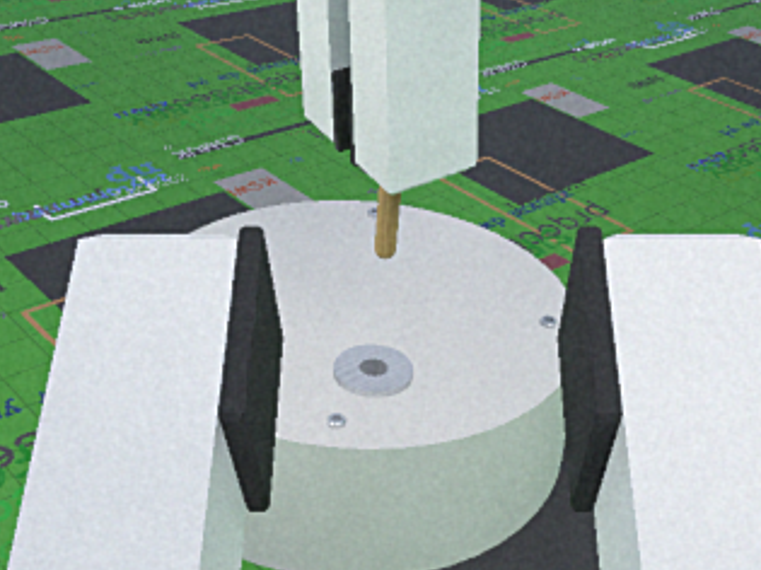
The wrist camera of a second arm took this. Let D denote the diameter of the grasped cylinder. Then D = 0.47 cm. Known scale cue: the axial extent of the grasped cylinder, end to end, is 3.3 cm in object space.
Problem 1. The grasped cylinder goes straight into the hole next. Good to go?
Yes. It's lined up and straight, so slide it straight in.

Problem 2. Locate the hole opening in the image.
(373, 367)

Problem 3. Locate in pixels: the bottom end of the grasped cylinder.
(384, 257)

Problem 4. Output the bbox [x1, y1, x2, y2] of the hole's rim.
[358, 358, 388, 376]

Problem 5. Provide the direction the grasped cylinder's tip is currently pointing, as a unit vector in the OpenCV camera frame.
[-0.08, 0.91, 0.40]

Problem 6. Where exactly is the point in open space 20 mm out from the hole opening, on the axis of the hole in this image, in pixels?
(379, 290)

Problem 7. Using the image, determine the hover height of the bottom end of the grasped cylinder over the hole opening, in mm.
27.9 mm

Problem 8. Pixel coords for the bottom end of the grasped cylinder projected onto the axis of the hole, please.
(381, 258)
